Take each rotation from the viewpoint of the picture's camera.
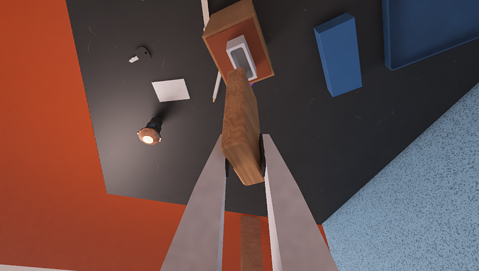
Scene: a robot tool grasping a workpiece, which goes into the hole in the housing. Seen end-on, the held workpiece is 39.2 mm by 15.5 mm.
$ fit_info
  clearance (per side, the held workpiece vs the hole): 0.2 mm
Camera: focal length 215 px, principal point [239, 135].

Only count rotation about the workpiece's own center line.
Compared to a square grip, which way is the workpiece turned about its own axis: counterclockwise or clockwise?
counterclockwise
